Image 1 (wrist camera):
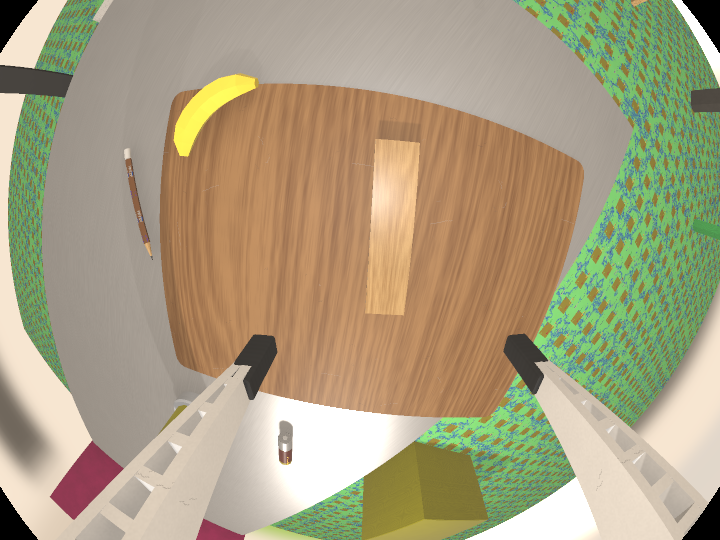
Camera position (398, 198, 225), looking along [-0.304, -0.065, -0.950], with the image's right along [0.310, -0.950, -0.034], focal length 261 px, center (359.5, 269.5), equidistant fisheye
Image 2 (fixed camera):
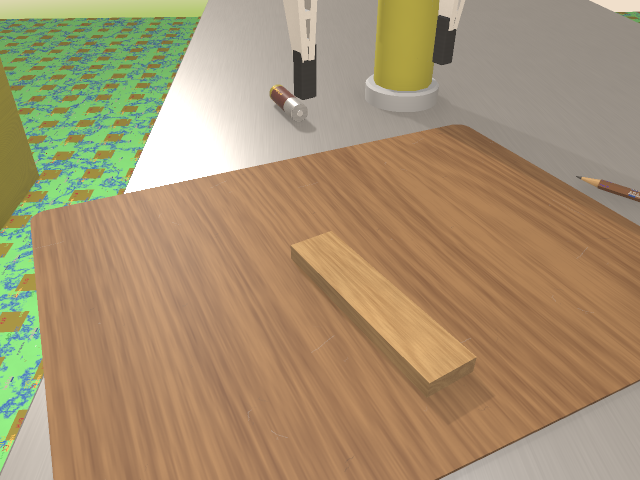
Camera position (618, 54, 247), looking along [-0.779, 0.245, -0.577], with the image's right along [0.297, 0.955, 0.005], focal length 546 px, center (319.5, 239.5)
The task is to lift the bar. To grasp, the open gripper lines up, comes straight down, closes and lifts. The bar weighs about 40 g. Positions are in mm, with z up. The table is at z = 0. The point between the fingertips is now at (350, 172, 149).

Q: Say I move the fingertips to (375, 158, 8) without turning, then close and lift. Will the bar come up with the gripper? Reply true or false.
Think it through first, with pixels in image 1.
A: Open fingertips: (354, 228) and (454, 231)
Their height above the table: 8 mm
Way in: clear.
The fingers overlap it by 4 mm from their tips.
Width at the pads: 35 mm
Once gripped, the pads press on it head-on.
Weight: about 40 g
Center of mass: (391, 230), 2 mm horizontally from the middle of where it's gripped
The pads can hold that.
Answer: true

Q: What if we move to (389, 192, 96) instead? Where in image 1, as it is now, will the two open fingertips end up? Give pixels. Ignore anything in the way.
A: (288, 210) and (458, 211)

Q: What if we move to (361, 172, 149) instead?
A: (281, 319) and (519, 318)

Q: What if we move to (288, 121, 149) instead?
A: (356, 458) and (507, 443)

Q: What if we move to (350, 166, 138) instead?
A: (297, 334) and (503, 332)
